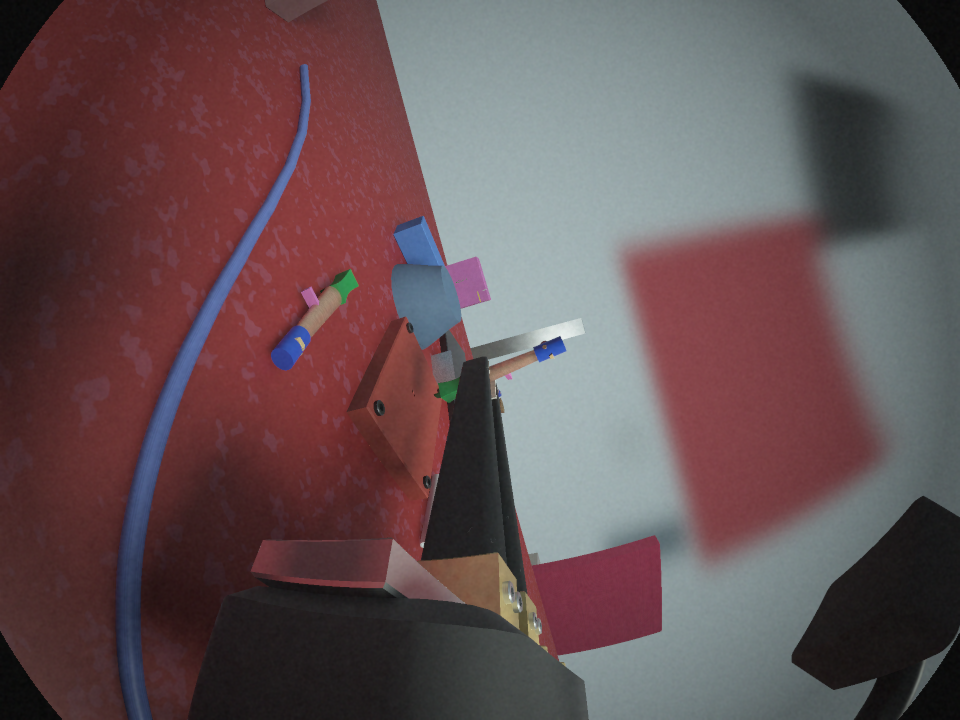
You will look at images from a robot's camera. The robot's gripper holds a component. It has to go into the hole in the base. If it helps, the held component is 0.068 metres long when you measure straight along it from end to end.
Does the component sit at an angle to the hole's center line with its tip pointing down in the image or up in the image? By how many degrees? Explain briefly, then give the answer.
Tip at (435,396)
50 mm back along its center line: (528,358)
If it were straight, that would be at (533,371)
The difference has a component of 13.8 px up in the image
At about 2.12 px/mm, that's 13.8 / 2.12 = 6.5 mm
Its back end leans asin(6.5 / 50) = 7° that way, so its tip points down in the image
So: Down, 7°
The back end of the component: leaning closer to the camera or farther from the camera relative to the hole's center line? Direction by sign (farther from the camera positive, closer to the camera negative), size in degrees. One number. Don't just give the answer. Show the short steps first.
If it were straight, the component would be seen about 72° from end-on
It's seen about 68° from end-on
Its back end leans 72 - 68 = 4° closer to the camera, so its tip points farther from the camera
So: -4
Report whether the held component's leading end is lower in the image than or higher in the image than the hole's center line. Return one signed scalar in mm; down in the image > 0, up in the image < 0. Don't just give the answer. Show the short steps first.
Tip at (435,396), hole at (413,393)
Gap along the axis ≈ 11.5 mm
Pushed straight in, it lands at (414,401)
Its miss has a component of 8.7 px down in the image
Scale that way ≈ 1.96 px/mm
Offset = 8.7 / 1.96 = 4.4 mm
So: 4.4
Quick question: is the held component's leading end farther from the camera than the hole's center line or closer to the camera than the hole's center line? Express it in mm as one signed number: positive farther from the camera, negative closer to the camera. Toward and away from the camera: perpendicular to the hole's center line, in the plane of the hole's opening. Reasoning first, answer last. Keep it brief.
Tip at (435,396), hole at (413,393)
Gap along the axis ≈ 11.5 mm
Pushed straight in, it lands at (414,401)
Its miss has a component of 0.6 px closer to the camera
Scale that way ≈ 0.71 px/mm
Offset = 0.6 / 0.71 = 0.8 mm
So: -0.8
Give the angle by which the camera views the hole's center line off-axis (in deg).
69°
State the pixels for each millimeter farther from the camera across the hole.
0.7
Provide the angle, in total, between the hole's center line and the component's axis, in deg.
8°
